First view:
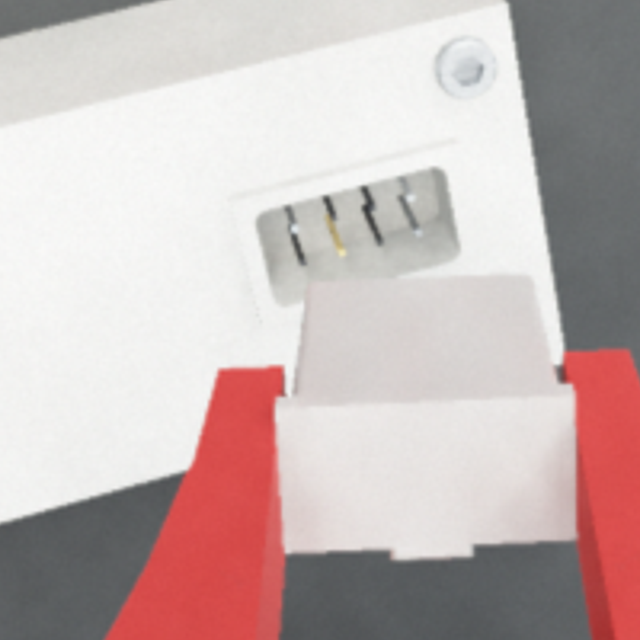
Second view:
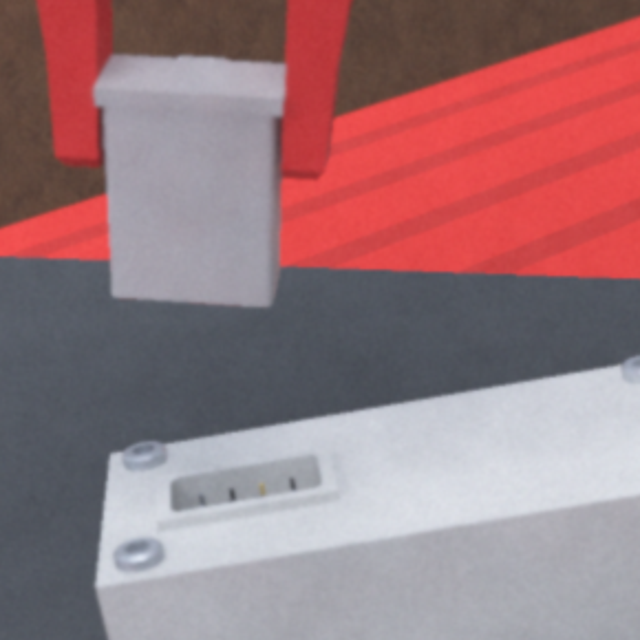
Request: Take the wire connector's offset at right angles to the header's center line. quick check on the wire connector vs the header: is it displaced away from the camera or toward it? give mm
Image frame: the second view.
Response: toward the camera, 5 mm

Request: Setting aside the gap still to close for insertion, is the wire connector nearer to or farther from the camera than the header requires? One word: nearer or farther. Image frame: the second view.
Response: nearer

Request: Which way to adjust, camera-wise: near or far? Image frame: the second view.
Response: Far.

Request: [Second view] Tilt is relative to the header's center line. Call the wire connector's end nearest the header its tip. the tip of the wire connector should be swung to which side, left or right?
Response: right

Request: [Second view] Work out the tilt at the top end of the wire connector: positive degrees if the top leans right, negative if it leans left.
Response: +10°

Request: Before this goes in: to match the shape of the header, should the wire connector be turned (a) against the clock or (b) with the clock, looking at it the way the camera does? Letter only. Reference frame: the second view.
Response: a

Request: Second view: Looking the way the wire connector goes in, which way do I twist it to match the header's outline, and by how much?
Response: Counterclockwise, 9°

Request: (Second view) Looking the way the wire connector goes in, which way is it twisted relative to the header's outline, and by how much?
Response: Clockwise, 9°

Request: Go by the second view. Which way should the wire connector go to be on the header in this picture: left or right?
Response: right

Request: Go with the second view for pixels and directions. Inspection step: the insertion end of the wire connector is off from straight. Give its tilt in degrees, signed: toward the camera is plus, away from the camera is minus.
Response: -10°

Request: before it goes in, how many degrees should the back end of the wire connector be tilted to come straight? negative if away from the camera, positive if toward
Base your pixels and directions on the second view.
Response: -10°

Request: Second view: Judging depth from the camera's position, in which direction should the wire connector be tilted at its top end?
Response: Away from the camera's position
